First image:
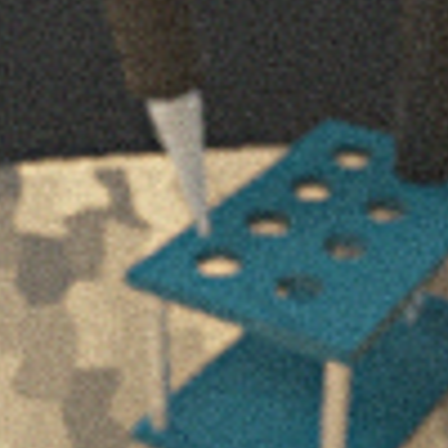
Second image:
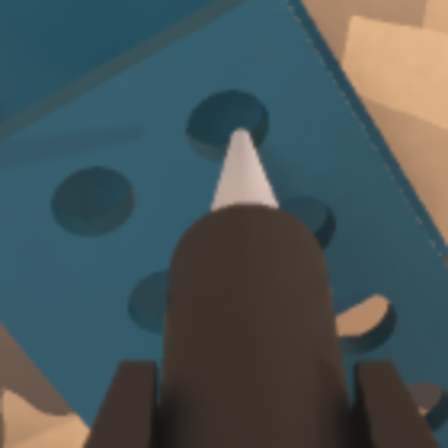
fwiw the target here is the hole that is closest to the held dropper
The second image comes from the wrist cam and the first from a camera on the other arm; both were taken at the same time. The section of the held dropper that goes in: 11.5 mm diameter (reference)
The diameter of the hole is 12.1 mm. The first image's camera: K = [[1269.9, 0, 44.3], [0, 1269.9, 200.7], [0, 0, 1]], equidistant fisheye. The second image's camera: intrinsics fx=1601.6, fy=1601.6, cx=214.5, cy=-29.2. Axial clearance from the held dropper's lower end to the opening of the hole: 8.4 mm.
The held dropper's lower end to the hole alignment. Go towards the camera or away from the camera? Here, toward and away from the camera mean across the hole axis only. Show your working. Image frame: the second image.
The second image: tip at (240, 137), hole at (228, 126)
The first image: tip at (205, 232), hole at (219, 259)
Let g be the gap along the axis, d the offset away from the second image's camera, and s the offset to the right in the second image
s ≈ 1.2 mm
In the second image it looks 1.9 mm out along the axis: 0.57 g + 0.82 d = 1.9
In the first image it looks 6.3 mm out along the axis: 0.86 g + 0.37 d + 0.36 s = 6.3
Solving: g = 8.3 mm, d = -3.5 mm
Final answer: away

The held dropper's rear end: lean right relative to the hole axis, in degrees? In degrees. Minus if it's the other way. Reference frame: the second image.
-6

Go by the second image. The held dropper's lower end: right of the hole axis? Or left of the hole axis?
right

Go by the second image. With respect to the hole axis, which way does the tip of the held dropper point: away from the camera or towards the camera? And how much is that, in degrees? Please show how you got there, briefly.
If it were straight, the held dropper would be seen about 35° from end-on
It's seen about 18° from end-on
Its rear end leans 35 - 18 = 17° towards the camera, so its tip points away from the camera
Final answer: 17 degrees away

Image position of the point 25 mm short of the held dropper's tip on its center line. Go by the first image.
(187, 155)

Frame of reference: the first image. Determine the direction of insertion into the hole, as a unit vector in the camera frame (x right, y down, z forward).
[0.07, 0.88, 0.47]

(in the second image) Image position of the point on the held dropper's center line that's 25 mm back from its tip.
(243, 201)

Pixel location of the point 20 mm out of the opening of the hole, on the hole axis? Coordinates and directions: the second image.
(257, 208)

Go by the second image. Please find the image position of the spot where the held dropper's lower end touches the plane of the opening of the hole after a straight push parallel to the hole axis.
(228, 104)

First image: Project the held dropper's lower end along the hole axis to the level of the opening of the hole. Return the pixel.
(205, 263)
